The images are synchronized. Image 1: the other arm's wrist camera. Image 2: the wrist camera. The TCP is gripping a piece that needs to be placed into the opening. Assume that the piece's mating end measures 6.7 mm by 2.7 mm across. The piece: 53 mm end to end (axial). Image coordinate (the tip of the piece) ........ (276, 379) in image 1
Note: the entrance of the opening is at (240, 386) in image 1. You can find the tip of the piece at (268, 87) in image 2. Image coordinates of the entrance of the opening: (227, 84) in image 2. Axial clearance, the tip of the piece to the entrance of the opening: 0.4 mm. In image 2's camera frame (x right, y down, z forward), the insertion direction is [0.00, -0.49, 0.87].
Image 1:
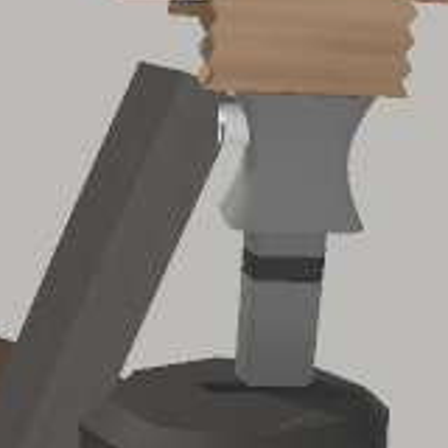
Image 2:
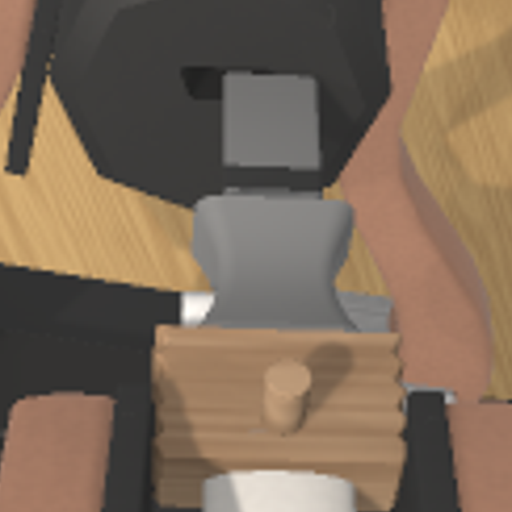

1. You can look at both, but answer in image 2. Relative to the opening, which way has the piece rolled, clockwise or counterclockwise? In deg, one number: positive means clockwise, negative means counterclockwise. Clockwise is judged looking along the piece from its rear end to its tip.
2
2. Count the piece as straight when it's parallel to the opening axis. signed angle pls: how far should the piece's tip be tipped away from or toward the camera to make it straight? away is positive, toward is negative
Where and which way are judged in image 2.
+10°
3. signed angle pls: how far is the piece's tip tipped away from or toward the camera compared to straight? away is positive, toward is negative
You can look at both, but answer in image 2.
-10°
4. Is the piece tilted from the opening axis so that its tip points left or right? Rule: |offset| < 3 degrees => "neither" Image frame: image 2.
neither
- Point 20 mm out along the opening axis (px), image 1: (244, 141)
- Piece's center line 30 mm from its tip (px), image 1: (306, 14)
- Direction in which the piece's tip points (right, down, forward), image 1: [-0.07, 0.90, 0.43]
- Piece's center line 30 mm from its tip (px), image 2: (277, 428)
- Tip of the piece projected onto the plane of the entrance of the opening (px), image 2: (268, 83)
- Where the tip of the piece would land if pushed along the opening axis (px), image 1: (276, 384)
